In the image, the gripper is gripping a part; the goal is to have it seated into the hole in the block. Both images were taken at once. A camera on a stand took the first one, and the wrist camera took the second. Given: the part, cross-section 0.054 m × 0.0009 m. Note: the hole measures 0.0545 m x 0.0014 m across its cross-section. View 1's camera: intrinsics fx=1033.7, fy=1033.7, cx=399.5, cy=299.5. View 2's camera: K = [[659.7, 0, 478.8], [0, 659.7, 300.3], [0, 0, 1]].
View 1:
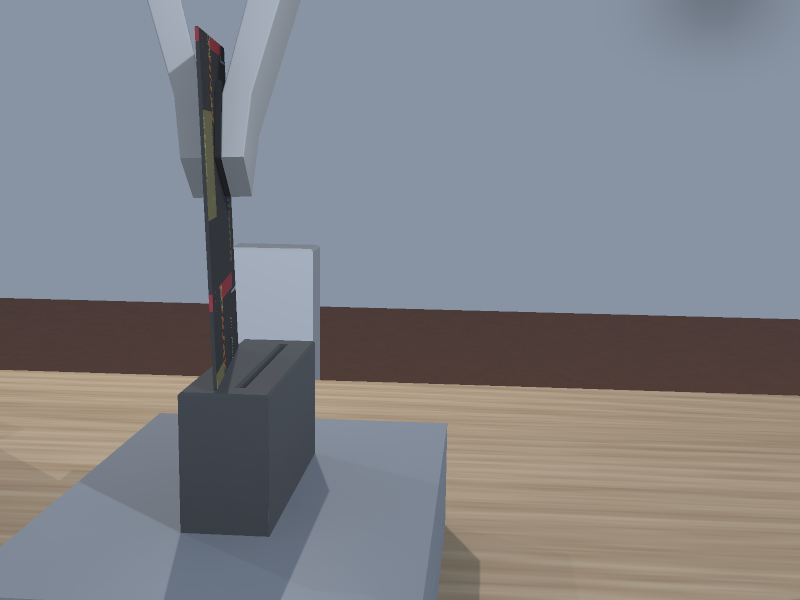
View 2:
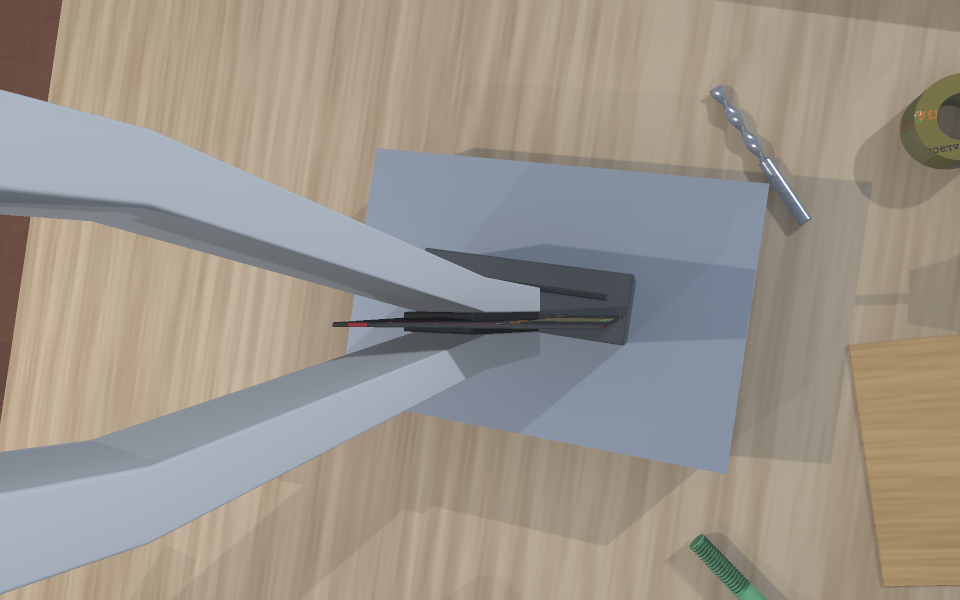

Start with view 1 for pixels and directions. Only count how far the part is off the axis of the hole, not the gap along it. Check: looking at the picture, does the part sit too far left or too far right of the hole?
Too far left
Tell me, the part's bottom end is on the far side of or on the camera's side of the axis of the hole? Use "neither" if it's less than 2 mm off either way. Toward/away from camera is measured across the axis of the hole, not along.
Camera's side
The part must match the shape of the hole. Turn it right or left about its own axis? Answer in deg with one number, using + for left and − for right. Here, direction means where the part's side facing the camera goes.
+8
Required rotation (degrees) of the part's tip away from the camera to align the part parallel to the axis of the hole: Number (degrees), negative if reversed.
+1
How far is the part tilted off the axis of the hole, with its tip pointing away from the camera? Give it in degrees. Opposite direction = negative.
-1
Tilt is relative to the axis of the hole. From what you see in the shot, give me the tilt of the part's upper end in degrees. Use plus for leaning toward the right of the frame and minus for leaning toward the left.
-2°
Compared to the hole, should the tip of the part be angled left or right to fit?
Left.
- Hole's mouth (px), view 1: (263, 363)
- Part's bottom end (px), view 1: (227, 366)
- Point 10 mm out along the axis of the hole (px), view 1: (263, 327)
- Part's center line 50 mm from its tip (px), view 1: (217, 179)
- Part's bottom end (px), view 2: (536, 315)
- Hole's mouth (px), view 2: (520, 286)
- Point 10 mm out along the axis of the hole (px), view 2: (514, 284)
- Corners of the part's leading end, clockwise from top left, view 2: (459, 314), (618, 314), (618, 317), (459, 316)
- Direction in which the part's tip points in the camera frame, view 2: [0.25, 0.00, 0.97]
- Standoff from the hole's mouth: 0.3 mm
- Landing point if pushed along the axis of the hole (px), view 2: (536, 315)
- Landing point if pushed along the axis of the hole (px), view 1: (227, 367)
